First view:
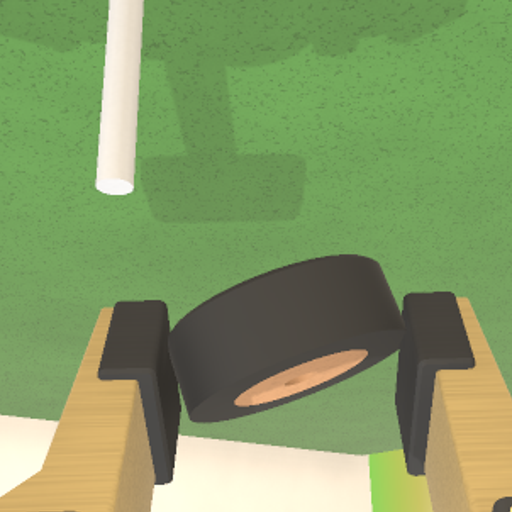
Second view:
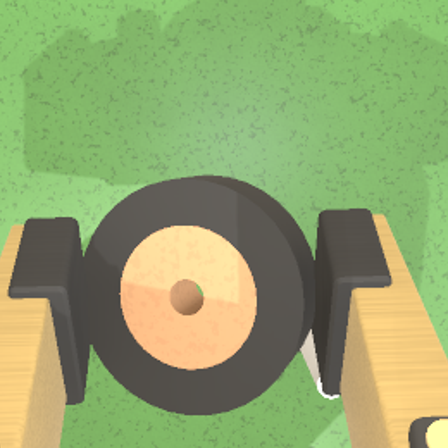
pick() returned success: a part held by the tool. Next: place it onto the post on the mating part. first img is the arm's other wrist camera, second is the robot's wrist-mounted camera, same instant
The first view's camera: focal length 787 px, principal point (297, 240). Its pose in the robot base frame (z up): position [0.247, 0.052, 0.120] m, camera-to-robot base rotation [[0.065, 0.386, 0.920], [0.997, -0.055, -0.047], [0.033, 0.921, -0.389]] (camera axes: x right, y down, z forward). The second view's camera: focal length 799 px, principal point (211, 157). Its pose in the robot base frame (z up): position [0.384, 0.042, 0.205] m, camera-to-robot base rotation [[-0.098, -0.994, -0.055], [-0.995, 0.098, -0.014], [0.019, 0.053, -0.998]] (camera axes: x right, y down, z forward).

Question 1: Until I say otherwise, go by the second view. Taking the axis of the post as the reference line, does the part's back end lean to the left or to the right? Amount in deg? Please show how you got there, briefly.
Leading end at (211, 282)
10 mm back along its center line: (190, 295)
If it were straight, that would be at (212, 297)
The difference has a component of 20.5 px to the left
At about 7.01 px/mm, that's 20.5 / 7.01 = 2.9 mm
Its back end leans asin(2.9 / 10) = 17° that way, so its leading end points to the right
Answer: 17 degrees left

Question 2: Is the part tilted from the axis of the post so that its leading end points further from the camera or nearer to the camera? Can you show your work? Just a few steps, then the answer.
Leading end at (211, 282)
10 mm back along its center line: (190, 295)
If it were straight, that would be at (212, 297)
The difference has a component of 9.0 px nearer to the camera
At about 6.93 px/mm, that's 9.0 / 6.93 = 1.3 mm
Its back end leans asin(1.3 / 10) = 7° that way, so its leading end points further from the camera
Answer: Further

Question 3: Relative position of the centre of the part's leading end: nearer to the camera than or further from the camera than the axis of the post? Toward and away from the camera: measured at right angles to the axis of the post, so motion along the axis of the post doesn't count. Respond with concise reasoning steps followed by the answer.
The second view: leading end at (211, 282), post at (331, 384)
The first view: leading end at (274, 304), post at (114, 186)
Let g be the gap along the axis, d the offset away from the second view's camera, and s the offset to the right in the second view
s ≈ -12.8 mm
In the second view it looks -21.3 mm out along the axis: 0.36 g + 0.93 d + 0.12 s = -21.3
In the first view it looks 15.6 mm out along the axis: 0.89 g - 0.38 d + 0.23 s = 15.6
Solving: g = 10.1 mm, d = -25.2 mm
Answer: Nearer

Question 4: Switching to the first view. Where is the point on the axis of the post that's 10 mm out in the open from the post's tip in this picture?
(110, 258)

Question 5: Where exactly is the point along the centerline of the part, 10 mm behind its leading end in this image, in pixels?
(297, 367)

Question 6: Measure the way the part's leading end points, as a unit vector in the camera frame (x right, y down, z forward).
[-0.35, -0.88, 0.33]

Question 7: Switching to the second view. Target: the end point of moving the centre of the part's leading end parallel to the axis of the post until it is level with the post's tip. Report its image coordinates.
(210, 270)

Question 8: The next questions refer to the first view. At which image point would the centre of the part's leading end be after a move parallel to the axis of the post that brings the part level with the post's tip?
(272, 243)

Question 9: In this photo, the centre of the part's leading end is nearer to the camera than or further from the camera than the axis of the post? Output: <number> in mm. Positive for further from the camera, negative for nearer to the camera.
17.7

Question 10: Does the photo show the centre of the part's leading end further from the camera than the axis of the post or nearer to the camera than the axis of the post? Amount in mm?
17.7 mm further
